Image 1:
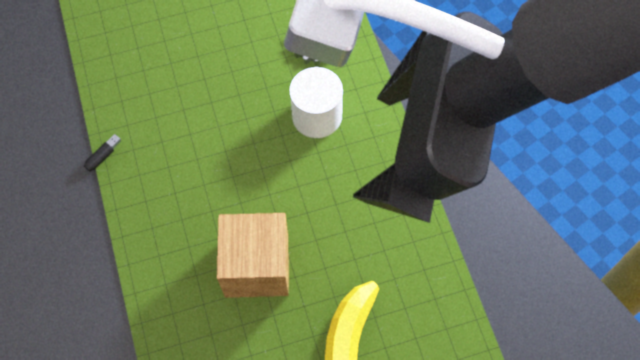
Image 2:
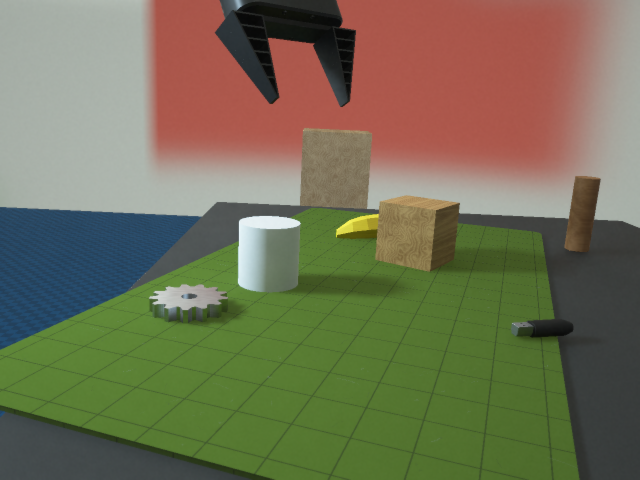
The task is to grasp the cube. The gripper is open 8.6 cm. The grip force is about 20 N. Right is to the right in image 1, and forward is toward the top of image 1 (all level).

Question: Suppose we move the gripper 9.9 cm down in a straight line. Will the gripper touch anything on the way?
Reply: No.
